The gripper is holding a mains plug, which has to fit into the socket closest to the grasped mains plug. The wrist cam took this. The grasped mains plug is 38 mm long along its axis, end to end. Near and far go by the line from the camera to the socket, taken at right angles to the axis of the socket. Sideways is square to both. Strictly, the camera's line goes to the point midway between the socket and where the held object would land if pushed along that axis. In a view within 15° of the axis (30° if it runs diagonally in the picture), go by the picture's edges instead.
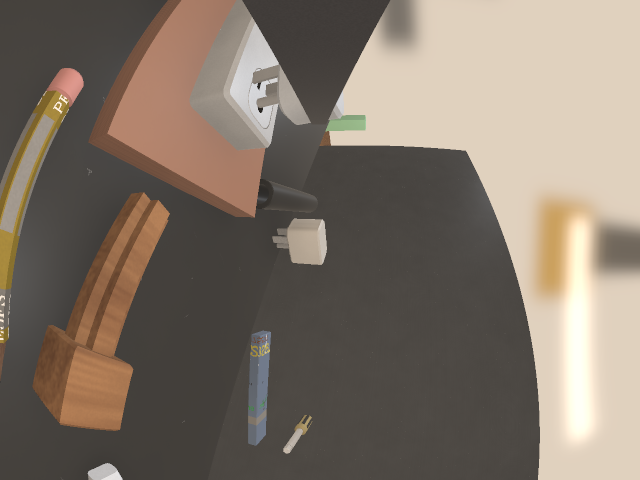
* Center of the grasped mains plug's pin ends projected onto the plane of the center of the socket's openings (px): (254, 93)
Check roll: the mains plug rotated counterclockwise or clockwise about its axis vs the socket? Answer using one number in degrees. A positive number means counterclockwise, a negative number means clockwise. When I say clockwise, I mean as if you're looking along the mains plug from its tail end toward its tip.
9.8
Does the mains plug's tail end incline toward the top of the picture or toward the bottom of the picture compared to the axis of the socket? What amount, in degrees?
Up, 6.1 degrees
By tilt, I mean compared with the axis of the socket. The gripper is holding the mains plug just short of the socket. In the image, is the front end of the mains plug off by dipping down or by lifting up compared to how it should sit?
down
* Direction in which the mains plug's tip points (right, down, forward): [-0.95, 0.02, 0.31]
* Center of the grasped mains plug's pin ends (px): (259, 93)
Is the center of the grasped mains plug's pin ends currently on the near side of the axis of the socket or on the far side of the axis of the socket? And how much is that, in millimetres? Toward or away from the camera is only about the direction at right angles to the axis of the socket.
Near side, 8.1 mm
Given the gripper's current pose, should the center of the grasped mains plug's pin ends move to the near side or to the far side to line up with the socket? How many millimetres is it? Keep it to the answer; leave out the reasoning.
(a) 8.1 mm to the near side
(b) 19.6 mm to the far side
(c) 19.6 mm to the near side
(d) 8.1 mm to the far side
d
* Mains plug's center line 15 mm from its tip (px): (287, 85)
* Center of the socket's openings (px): (262, 98)
